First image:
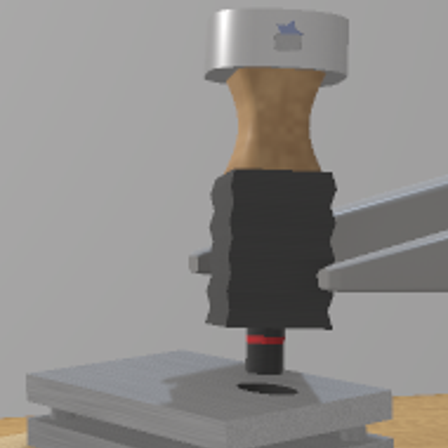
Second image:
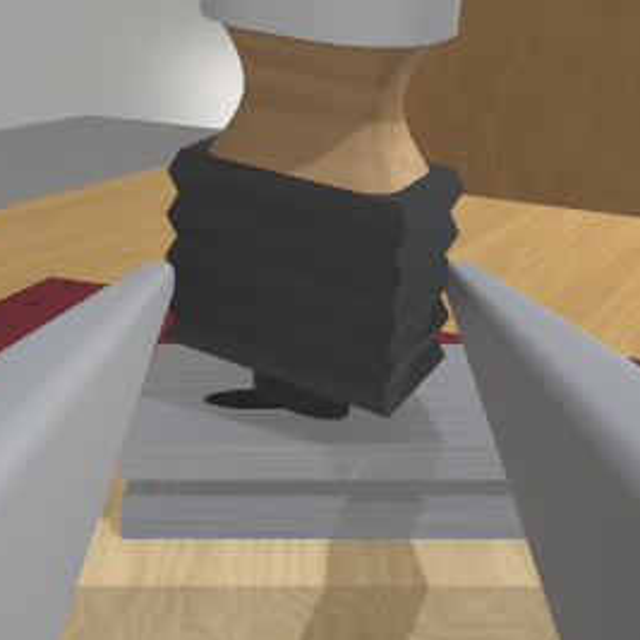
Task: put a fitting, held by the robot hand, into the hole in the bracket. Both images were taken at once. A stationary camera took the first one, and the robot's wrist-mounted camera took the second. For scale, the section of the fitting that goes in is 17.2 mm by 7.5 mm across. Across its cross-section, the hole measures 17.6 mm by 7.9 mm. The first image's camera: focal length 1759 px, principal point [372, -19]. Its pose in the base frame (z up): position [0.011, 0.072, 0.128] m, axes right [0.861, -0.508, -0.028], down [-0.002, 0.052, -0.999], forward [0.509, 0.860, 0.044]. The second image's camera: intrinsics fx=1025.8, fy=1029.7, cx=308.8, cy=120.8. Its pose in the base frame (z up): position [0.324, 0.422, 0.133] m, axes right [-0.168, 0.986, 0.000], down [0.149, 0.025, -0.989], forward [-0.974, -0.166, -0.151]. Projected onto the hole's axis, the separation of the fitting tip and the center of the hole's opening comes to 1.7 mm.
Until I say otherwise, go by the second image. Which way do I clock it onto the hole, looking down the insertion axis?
Counterclockwise
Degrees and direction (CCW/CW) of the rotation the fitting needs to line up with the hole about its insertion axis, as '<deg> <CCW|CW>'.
29.0 CCW
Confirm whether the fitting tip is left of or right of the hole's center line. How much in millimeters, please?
right, 7 mm
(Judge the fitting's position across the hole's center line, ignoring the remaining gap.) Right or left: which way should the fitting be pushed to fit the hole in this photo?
It should be pushed to the left.
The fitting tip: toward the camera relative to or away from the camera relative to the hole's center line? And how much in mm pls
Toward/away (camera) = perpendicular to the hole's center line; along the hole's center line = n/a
toward, 5 mm
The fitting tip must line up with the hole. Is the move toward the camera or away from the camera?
away
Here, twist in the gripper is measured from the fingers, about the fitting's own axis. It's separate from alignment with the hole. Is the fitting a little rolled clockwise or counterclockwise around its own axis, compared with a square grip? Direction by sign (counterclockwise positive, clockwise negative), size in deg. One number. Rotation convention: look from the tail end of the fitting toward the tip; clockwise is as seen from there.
-29.3
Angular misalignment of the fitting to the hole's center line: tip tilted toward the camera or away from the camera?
away
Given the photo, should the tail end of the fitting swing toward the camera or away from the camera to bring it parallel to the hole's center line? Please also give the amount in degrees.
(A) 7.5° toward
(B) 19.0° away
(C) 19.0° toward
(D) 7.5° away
D
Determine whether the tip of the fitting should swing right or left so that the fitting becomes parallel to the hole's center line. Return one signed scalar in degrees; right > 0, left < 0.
3.6
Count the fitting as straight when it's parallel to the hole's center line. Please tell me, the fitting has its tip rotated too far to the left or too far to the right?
Too far to the left.
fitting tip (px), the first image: [264, 373]
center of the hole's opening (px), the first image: [267, 388]
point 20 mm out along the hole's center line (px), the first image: [264, 287]
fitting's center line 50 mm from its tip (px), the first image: [273, 127]
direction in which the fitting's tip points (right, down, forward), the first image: [-0.03, 0.98, -0.18]
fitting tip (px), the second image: [299, 400]
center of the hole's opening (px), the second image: [258, 399]
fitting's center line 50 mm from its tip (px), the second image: [322, 92]
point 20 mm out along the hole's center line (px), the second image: [257, 279]
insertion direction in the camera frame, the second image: [0.00, 0.99, 0.15]
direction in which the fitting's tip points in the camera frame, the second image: [-0.07, 0.96, 0.28]
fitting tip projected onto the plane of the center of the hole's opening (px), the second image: [299, 410]
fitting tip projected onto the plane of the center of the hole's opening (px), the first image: [264, 381]
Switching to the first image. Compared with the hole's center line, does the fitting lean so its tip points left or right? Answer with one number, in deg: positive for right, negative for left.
-3.6
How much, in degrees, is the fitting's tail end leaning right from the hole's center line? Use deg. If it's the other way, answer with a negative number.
3.6
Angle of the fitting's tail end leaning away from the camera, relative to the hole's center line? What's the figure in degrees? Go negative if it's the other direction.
7.5
